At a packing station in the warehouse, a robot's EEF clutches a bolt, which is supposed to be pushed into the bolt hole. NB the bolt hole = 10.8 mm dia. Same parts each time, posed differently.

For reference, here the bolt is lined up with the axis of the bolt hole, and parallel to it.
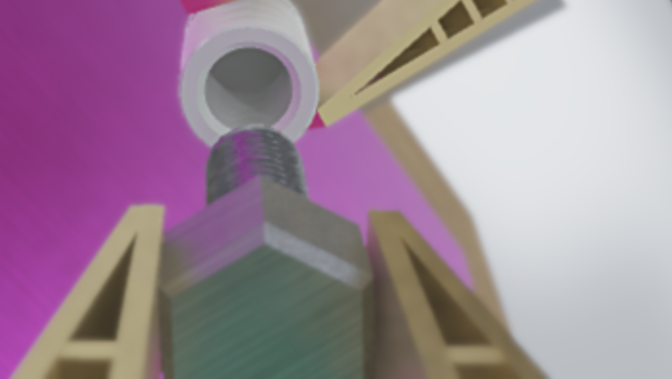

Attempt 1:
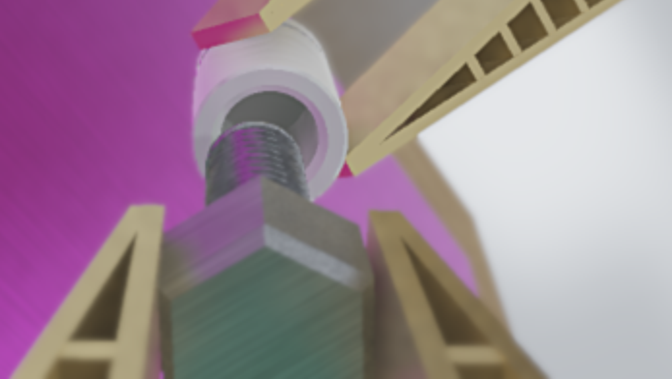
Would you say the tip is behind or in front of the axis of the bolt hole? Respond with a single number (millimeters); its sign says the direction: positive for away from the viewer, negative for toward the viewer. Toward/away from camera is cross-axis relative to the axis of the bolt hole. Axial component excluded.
-1.1

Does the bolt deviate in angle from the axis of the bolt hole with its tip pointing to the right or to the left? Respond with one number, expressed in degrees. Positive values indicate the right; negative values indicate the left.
0

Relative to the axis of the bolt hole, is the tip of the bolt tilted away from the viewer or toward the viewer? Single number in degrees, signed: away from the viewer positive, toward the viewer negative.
-1

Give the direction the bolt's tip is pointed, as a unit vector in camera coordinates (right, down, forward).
[-0.03, -0.18, 0.98]

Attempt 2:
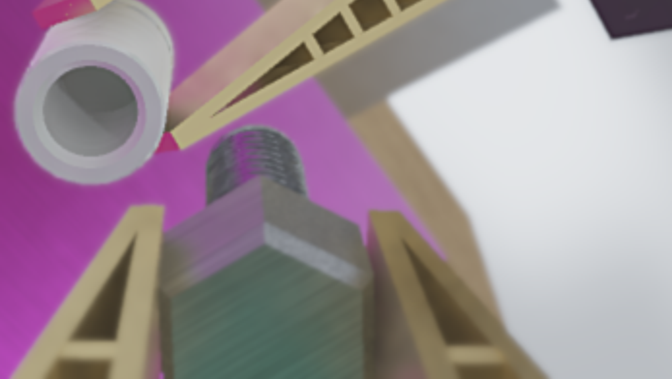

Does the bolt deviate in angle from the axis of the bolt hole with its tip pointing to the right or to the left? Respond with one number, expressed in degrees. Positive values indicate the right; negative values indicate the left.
0

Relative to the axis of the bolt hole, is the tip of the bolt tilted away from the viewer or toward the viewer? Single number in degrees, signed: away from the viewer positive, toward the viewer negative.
0

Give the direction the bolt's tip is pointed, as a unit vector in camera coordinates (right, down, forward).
[-0.03, -0.17, 0.99]

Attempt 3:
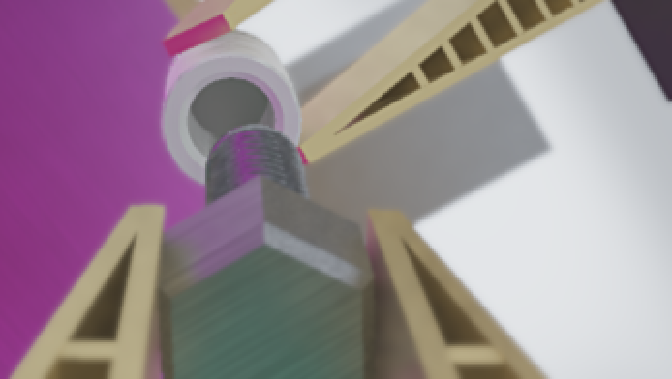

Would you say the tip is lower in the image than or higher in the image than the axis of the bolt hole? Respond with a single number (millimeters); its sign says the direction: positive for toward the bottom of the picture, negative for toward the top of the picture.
-0.6

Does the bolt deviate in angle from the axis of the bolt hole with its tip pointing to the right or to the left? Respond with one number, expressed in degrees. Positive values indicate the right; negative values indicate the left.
+1

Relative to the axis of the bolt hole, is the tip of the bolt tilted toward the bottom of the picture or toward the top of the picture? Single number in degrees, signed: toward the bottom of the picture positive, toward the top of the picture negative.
-7

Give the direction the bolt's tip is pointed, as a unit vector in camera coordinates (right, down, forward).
[-0.03, -0.17, 0.99]

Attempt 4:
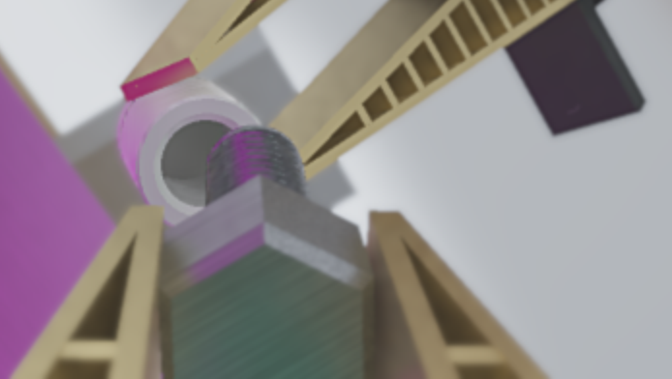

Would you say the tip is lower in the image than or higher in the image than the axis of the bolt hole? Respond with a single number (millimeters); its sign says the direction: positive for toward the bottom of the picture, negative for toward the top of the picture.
-5.0

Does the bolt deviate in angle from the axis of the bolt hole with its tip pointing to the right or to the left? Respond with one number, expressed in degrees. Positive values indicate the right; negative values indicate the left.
+10

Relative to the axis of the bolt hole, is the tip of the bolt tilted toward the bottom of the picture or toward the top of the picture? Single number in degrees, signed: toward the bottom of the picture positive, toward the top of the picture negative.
-9

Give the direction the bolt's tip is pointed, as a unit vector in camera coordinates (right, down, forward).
[-0.03, -0.17, 0.99]

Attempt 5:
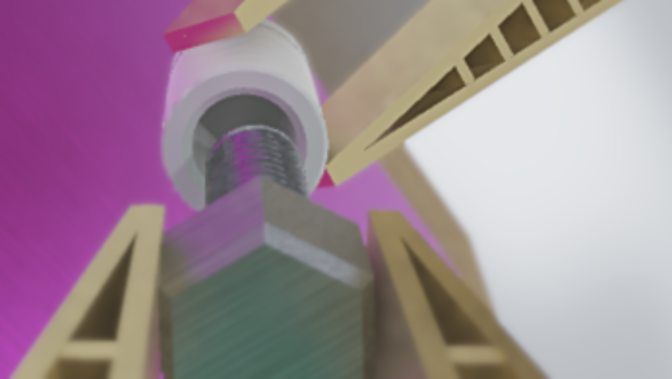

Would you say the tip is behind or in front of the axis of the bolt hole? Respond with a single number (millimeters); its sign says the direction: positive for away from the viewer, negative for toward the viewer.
+1.6

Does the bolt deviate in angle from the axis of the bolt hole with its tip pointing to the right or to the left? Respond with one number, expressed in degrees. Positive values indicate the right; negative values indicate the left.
0

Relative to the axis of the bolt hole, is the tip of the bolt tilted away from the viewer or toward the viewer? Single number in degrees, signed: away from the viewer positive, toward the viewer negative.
-1

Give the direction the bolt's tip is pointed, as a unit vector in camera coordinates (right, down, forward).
[-0.03, -0.17, 0.99]

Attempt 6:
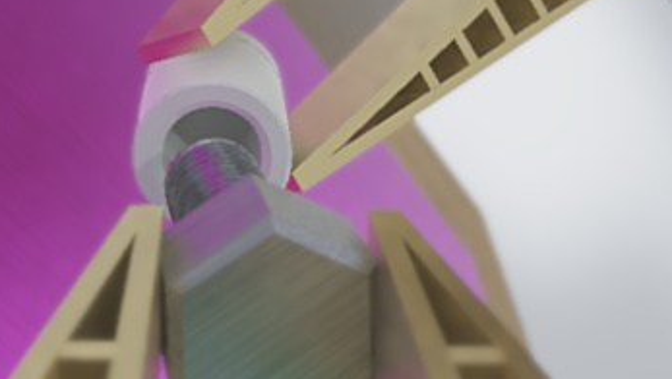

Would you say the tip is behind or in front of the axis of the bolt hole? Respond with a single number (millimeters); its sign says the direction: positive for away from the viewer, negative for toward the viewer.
0.0

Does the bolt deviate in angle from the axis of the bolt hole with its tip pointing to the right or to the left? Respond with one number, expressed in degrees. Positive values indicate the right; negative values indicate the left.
-8

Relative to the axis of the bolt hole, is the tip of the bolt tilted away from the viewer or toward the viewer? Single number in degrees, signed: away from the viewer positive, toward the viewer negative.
+4

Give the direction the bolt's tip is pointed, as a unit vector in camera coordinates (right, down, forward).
[-0.18, -0.11, 0.98]

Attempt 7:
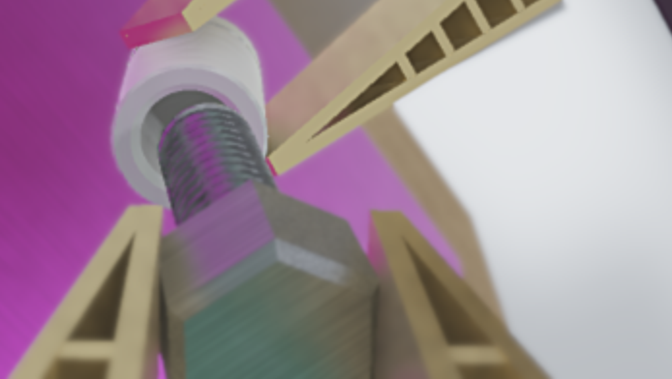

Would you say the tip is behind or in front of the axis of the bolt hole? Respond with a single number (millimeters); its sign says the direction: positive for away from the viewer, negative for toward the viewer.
-3.3

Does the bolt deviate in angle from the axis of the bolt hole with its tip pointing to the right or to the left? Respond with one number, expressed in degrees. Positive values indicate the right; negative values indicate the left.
-10

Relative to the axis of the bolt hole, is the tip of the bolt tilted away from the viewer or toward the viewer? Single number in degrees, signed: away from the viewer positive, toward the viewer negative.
-5

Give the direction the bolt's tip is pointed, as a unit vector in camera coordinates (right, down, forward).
[-0.20, -0.26, 0.94]
